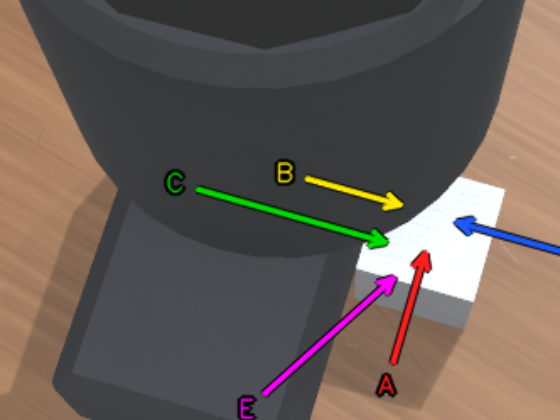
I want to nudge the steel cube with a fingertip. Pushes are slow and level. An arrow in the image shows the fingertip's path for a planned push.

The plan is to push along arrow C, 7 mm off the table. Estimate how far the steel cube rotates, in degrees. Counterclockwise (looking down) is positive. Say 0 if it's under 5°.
0

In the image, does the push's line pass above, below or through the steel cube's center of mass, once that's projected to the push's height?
Through it

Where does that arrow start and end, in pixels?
From (198, 189) to (385, 242)
